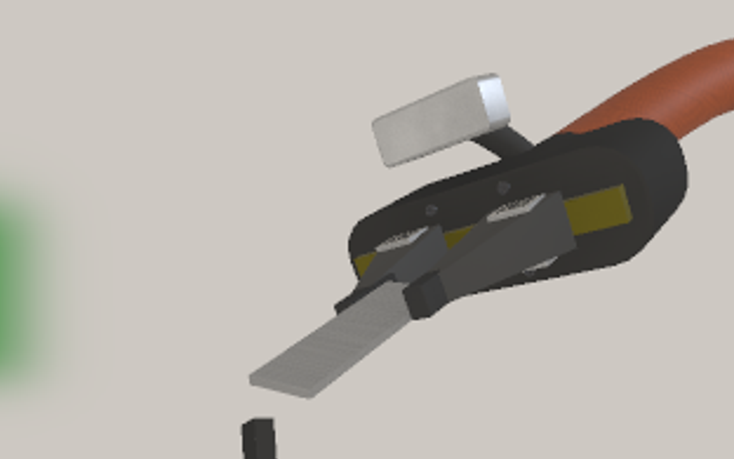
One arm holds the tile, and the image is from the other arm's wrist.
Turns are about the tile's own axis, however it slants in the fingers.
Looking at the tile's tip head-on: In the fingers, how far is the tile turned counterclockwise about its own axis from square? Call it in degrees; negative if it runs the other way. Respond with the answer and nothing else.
-18

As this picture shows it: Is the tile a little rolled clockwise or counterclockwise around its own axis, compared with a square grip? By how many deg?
clockwise, 18°
